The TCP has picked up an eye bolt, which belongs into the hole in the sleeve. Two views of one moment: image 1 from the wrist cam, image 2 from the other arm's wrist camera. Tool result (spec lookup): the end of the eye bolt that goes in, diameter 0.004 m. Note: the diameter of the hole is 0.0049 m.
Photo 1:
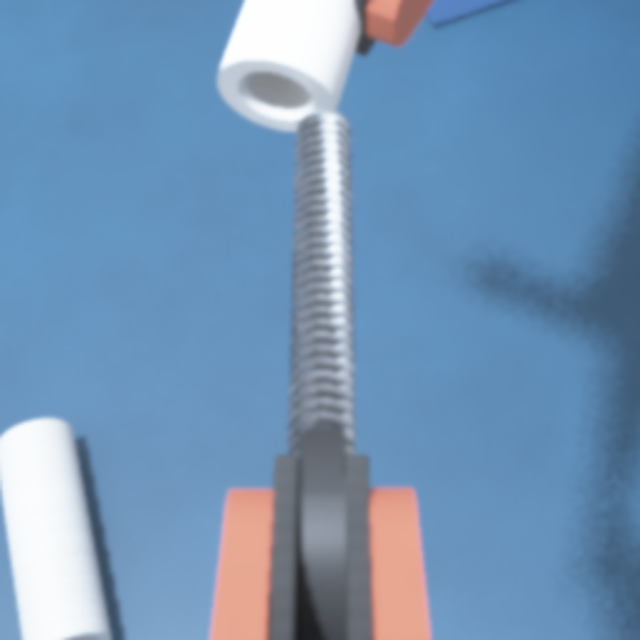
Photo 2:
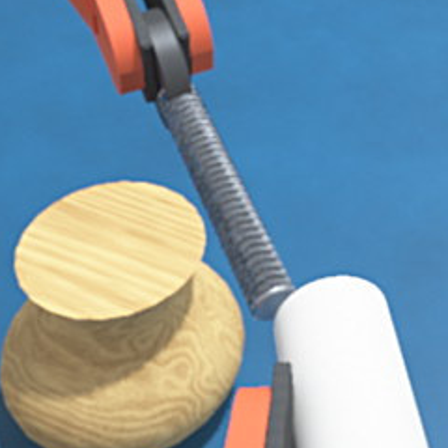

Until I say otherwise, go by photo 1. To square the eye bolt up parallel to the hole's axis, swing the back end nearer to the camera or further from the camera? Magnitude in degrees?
12° further

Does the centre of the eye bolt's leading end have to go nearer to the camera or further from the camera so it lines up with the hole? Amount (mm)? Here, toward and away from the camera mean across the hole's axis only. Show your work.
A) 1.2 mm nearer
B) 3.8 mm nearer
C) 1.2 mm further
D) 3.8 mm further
Photo 1: tip at (323, 126), hole at (276, 95)
Photo 2: tip at (275, 305), hole at (330, 319)
Let g be the gap along the axis, d the offset away from photo 1's camera, and s the offset to the right in photo 1
s ≈ 3.9 mm
In photo 1 it looks 1.0 mm out along the axis: 0.84 g + 0.54 d - 0.01 s = 1.0
In photo 2 it looks 2.1 mm out along the axis: 0.76 g - 0.65 d - 0.06 s = 2.1
Solving: g = 2.0 mm, d = -1.2 mm
Answer: C

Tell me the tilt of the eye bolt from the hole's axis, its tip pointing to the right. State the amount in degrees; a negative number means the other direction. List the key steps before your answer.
Tip at (323, 126)
30 mm back along its center line: (321, 547)
If it were straight, that would be at (189, 562)
The difference has a component of 114.4 px to the right
At about 18.29 px/mm, that's 114.4 / 18.29 = 6.3 mm
Its back end leans asin(6.3 / 30) = 12° that way, so its tip points to the left
Answer: -12
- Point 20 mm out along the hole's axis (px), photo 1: (188, 350)
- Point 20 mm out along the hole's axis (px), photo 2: (295, 160)
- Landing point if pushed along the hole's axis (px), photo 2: (278, 325)
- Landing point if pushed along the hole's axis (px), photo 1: (330, 104)

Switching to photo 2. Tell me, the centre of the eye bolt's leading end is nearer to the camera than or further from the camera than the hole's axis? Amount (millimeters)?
0.7 mm nearer

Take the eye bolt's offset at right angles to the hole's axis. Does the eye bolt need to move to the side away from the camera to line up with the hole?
Yes
